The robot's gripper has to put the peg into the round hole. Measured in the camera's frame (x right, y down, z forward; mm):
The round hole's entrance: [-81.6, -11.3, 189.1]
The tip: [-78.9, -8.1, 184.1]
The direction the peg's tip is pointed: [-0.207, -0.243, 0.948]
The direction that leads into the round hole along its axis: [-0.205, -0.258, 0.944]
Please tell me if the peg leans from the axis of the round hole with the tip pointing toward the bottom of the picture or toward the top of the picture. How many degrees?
1 degree down
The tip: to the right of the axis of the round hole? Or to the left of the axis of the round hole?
Right
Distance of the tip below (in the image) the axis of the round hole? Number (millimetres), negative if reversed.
2
